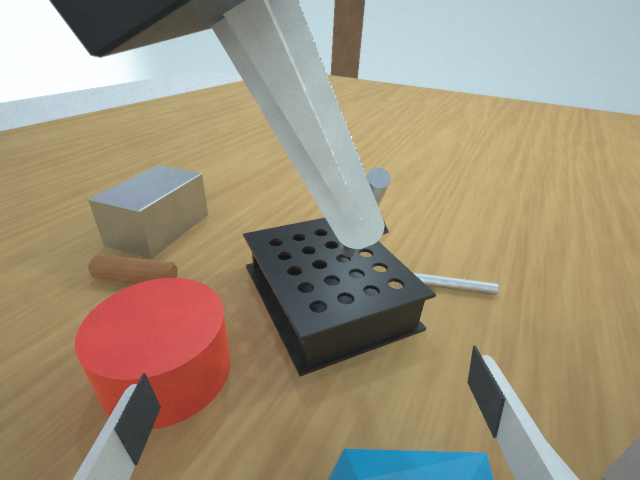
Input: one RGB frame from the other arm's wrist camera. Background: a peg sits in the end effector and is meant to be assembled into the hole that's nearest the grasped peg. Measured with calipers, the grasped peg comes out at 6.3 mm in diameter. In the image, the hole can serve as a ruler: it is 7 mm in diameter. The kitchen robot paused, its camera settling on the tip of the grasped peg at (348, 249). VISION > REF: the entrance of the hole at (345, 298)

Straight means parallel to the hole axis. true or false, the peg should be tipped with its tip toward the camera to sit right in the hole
true

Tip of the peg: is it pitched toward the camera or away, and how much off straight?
Away, 32°

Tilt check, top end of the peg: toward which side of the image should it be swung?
Left

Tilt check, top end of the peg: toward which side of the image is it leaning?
Right

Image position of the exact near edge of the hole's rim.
(345, 303)

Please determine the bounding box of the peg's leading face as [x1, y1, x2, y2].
[340, 241, 356, 257]

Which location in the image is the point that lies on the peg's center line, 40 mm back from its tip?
(371, 195)

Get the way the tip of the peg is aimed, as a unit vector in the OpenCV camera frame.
[-0.08, 0.39, 0.92]

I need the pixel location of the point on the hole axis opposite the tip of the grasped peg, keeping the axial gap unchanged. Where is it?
(351, 247)

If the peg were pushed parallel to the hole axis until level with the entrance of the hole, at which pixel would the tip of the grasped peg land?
(342, 300)
